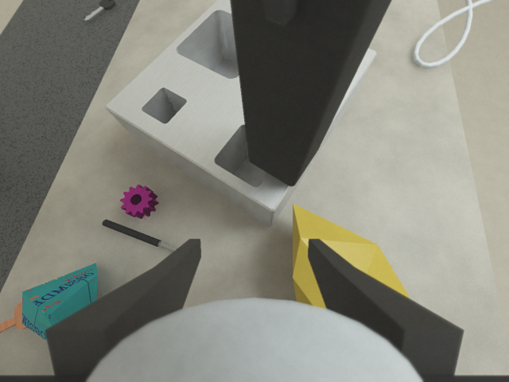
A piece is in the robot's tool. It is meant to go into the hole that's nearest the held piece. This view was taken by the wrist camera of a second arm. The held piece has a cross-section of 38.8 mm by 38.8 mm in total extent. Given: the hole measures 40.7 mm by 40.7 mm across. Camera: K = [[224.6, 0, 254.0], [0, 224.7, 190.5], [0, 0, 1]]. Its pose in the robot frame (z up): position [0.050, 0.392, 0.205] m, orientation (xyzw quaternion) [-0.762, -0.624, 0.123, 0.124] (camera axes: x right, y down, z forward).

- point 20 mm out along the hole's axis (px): (248, 139)
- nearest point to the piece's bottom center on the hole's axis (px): (249, 152)
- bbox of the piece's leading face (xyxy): [249, 124, 317, 186]
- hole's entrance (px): (249, 154)
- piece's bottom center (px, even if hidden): (283, 154)

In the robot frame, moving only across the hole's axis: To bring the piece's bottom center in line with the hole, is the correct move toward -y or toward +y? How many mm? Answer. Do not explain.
-y, 24.2 mm

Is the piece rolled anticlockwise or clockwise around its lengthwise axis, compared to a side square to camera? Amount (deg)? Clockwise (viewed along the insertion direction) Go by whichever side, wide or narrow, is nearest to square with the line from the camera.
clockwise, 22°
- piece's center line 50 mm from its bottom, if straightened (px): (292, 107)

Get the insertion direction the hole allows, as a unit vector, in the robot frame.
[0.00, 0.00, -1.00]
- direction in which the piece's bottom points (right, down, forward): [0.03, 0.32, 0.95]
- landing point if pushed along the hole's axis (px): (283, 155)

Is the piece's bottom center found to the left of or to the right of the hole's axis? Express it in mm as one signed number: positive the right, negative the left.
25.0

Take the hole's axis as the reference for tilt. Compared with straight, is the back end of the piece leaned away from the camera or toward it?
Toward the camera

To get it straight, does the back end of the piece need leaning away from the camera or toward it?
Away from the camera
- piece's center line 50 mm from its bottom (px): (292, 109)
